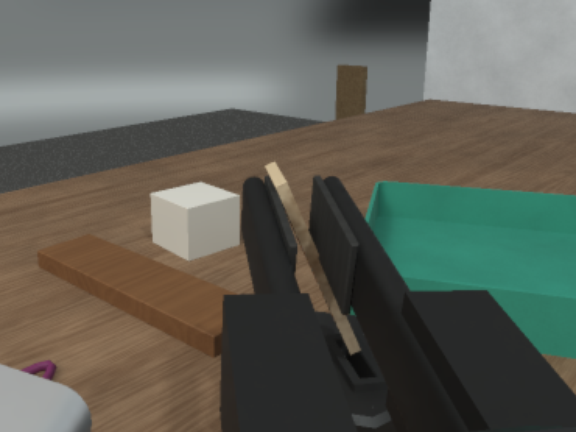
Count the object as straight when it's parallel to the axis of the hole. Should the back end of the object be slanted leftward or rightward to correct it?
It should be slanted rightward.
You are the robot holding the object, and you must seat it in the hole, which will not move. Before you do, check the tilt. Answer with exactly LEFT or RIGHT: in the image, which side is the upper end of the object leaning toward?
LEFT
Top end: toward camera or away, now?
toward
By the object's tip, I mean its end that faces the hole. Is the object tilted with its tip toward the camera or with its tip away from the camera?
It's tilted 10.3° with its tip away from the camera.
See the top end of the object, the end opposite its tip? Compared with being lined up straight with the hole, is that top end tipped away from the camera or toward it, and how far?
Toward the camera, 10.3 degrees.
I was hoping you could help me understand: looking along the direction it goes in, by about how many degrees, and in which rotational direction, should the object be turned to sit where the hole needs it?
4.8° counterclockwise
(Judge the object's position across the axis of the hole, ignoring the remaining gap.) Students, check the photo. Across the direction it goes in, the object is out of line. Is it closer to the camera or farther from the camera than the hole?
Farther
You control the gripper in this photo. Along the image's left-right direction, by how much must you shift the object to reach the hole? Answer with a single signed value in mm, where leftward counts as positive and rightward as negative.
-2.9 mm
